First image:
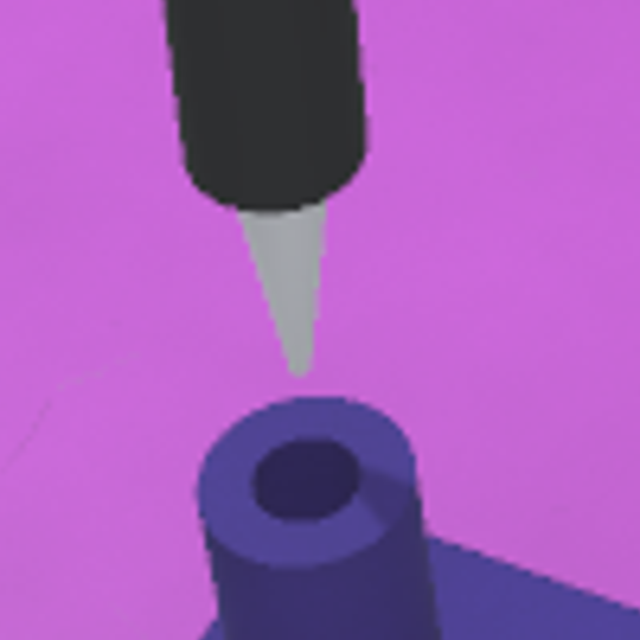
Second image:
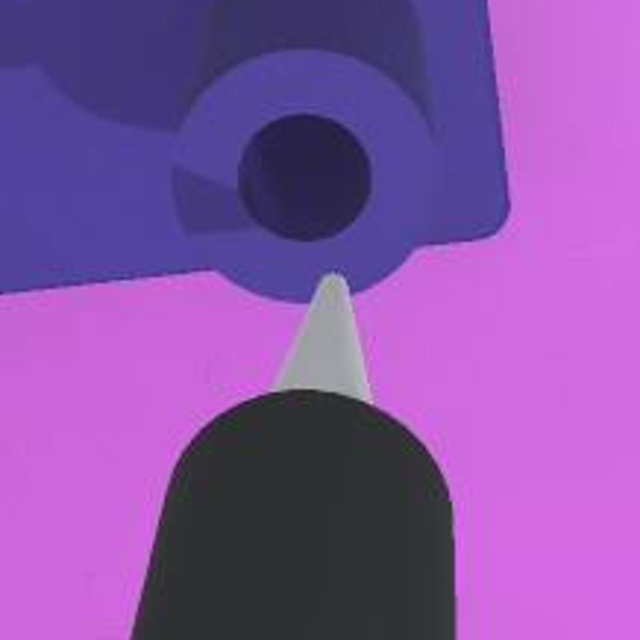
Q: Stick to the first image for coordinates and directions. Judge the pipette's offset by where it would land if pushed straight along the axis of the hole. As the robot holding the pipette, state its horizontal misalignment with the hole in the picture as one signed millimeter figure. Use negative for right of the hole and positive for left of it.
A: -1.3 mm
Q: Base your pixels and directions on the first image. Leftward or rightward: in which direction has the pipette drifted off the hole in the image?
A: Rightward
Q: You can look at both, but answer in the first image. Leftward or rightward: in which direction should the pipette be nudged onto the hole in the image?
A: Leftward
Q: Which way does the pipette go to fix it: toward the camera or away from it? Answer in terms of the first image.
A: Toward the camera, 4.9 mm.
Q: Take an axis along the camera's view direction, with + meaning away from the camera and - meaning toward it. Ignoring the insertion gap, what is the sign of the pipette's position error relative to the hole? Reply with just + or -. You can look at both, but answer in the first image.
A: +
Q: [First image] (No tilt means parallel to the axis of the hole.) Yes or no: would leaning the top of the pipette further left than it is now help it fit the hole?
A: yes
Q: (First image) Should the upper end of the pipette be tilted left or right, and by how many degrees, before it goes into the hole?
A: Left, 2 degrees
